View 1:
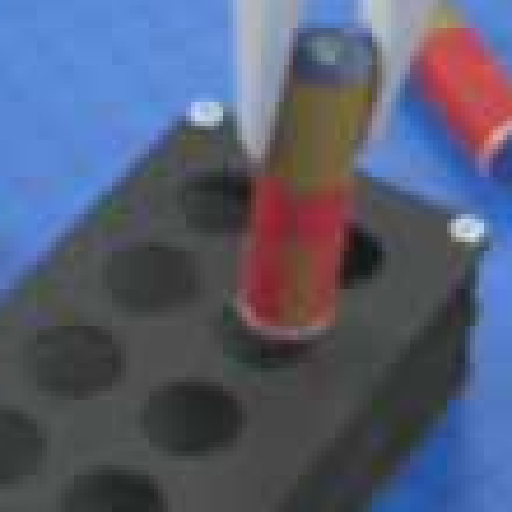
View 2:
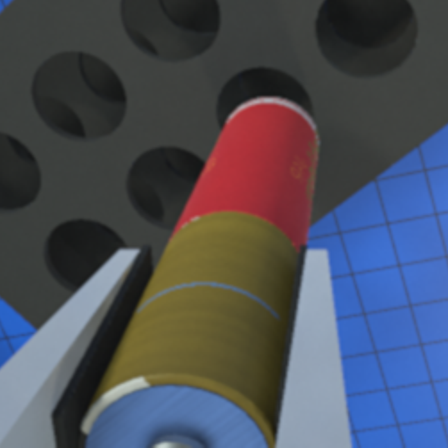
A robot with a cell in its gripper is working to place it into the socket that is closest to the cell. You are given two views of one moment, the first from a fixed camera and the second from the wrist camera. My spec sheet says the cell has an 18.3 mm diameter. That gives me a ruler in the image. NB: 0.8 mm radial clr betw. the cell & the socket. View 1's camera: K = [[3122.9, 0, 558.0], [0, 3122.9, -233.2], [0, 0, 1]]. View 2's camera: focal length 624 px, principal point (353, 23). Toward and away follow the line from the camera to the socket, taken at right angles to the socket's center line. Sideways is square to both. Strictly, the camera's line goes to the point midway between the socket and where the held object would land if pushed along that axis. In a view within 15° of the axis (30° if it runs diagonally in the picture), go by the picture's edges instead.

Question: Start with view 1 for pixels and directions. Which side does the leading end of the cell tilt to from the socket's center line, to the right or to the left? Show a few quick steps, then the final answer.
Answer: Leading end at (285, 308)
50 mm back along its center line: (315, 114)
If it were straight, that would be at (300, 116)
The difference has a component of 15.2 px to the right
At about 5.31 px/mm, that's 15.2 / 5.31 = 2.9 mm
Its tail end leans asin(2.9 / 50) = 3° that way, so its leading end points to the left
Final answer: left
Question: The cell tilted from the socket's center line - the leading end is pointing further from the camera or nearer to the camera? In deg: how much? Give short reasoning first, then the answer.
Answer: If it were straight, the cell would be seen about 45° from end-on
It's seen about 47° from end-on
Its tail end leans 47 - 45 = 2° further from the camera, so its leading end points nearer to the camera
Final answer: nearer, 2 deg
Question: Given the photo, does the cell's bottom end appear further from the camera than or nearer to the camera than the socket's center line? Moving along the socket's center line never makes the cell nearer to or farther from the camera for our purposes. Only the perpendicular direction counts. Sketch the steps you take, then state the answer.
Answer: View 1: leading end at (285, 308), socket at (266, 332)
View 2: leading end at (271, 141), socket at (264, 113)
Let g be the gap along the axis, d the offset away from view 1's camera, and s the offset to the right in view 1
s ≈ 3.4 mm
In view 1 it looks 5.0 mm out along the axis: 0.71 g + 0.71 d = 5.0
In view 2 it looks 4.2 mm out along the axis: 0.44 g - 0.89 d - 0.1 s = 4.2
Solving: g = 8.1 mm, d = -1.1 mm
Final answer: nearer
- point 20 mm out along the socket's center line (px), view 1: (272, 259)
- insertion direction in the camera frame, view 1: [-0.10, 0.82, 0.56]
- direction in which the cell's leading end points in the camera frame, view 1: [-0.16, 0.83, 0.54]
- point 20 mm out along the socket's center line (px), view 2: (241, 159)
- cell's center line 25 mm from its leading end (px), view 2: (249, 214)
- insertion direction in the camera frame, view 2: [0.06, -0.26, 0.96]
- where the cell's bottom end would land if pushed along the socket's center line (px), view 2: (278, 123)
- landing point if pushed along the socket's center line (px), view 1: (283, 337)
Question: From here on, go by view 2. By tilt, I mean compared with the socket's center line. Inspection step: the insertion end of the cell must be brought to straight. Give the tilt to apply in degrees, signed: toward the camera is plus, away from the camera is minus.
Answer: 2°
